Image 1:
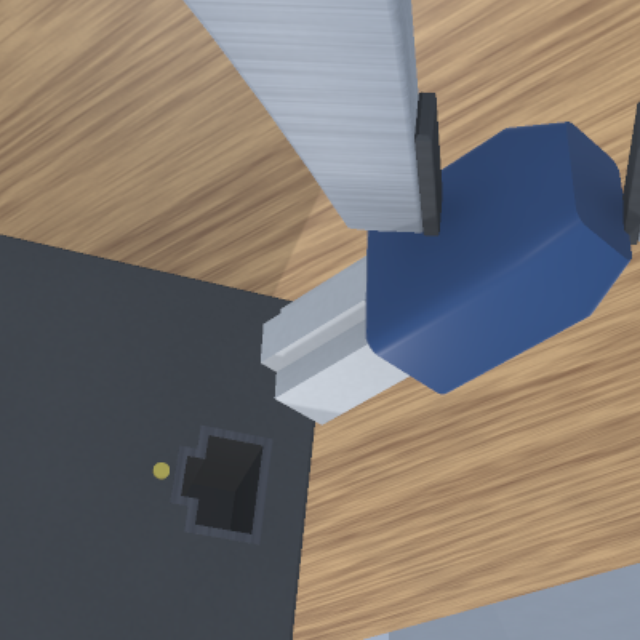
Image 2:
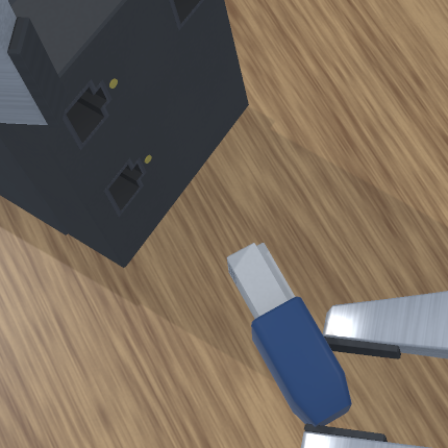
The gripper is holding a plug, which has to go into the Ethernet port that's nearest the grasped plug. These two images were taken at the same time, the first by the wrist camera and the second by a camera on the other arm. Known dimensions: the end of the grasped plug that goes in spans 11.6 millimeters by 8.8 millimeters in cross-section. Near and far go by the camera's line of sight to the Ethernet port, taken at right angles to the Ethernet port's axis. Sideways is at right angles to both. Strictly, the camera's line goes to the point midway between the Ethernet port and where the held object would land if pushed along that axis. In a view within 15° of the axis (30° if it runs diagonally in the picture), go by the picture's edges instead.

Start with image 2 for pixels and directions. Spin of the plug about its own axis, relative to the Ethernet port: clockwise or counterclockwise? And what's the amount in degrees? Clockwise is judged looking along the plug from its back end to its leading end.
Clockwise, 1°

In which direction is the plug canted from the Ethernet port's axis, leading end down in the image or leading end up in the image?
Up

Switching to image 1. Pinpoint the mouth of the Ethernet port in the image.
(229, 484)

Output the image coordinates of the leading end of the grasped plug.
(299, 367)

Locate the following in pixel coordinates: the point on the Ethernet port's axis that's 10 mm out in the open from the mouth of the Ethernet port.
(249, 450)

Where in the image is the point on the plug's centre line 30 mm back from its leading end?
(520, 236)

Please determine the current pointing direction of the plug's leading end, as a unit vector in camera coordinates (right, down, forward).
[-0.76, 0.45, 0.47]

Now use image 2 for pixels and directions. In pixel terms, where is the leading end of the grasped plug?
(240, 257)

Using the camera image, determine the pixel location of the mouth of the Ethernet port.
(124, 188)

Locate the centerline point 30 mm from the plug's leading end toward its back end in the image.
(310, 378)

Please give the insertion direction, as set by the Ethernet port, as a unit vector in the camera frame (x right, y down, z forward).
[-0.86, -0.47, 0.23]

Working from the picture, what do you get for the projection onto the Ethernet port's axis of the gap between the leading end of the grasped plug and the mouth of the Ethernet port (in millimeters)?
31.4 mm

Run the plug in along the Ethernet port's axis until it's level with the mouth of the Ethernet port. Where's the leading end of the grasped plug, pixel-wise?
(124, 188)

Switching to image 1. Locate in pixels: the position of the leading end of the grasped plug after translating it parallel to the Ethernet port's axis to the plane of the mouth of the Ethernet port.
(230, 484)
